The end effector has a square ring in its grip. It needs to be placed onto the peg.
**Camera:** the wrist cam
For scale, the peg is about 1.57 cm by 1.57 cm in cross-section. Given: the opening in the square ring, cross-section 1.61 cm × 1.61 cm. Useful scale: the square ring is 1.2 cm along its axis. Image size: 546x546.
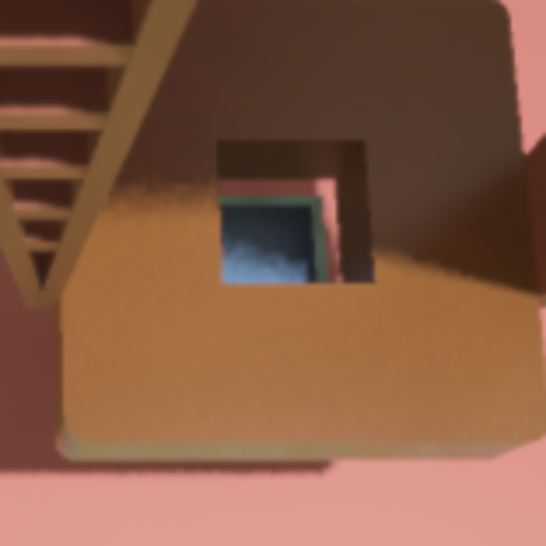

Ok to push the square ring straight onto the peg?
Yes. It's lined up and straight, so slide it straight on.
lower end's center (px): (268, 246)
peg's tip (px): (264, 252)
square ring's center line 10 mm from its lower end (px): (291, 215)
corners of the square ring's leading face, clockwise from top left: (46, 45), (467, 45), (507, 461), (54, 461)
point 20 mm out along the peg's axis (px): (312, 188)
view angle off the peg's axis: 23.3 degrees
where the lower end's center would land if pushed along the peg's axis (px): (264, 251)
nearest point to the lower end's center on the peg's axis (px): (269, 246)
